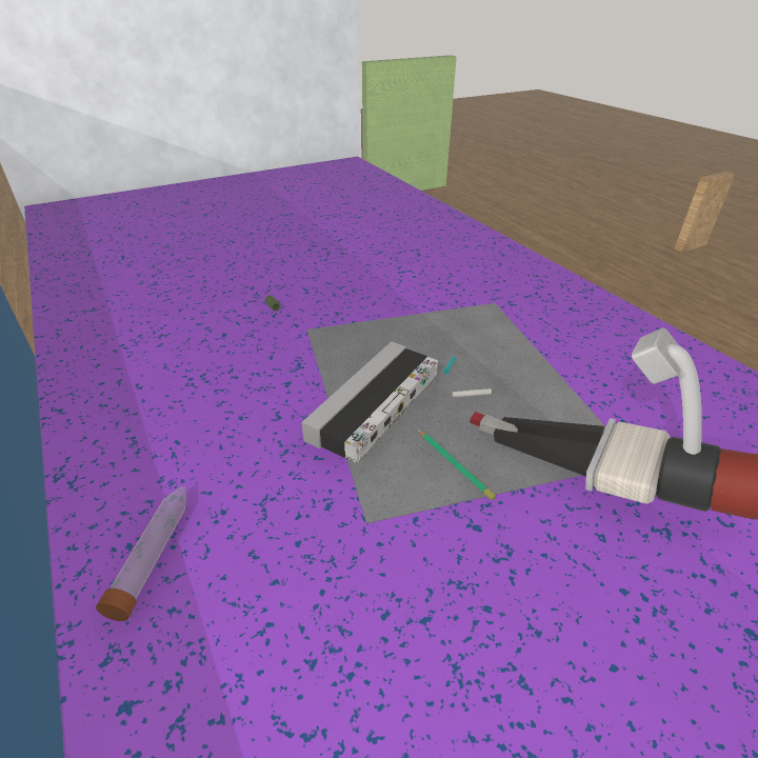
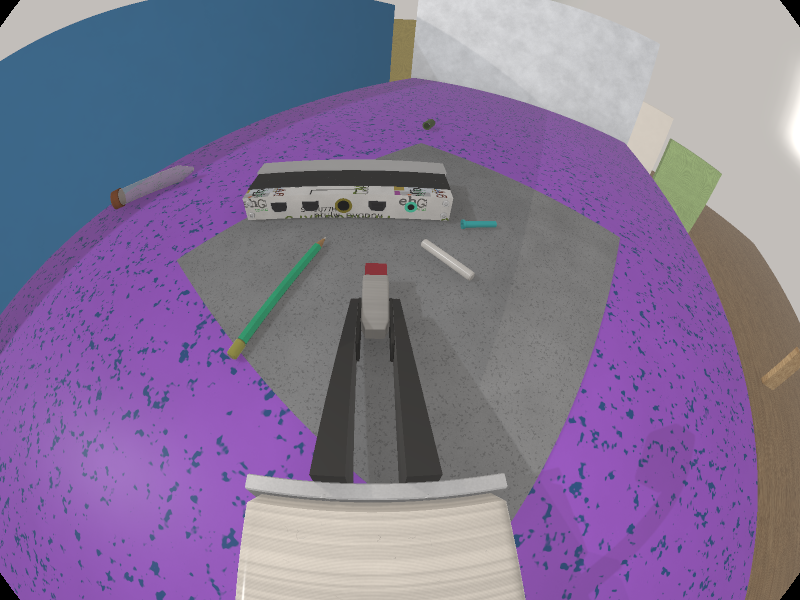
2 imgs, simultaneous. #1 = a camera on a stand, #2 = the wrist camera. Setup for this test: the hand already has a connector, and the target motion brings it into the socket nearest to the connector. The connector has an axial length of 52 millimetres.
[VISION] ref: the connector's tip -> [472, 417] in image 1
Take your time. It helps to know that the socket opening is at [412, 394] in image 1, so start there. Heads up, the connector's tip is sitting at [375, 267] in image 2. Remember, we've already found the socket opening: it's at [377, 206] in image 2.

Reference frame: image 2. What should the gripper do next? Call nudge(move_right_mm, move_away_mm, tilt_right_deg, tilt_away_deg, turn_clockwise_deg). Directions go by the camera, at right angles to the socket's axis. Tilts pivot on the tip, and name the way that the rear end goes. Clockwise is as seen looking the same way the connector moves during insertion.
nudge(-0.1, 0.1, 0, 0, 0)
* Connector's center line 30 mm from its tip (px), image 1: [496, 427]
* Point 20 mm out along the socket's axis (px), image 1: [427, 400]
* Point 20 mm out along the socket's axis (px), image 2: [376, 219]
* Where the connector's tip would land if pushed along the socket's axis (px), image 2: [377, 205]
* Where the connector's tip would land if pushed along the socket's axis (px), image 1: [412, 394]
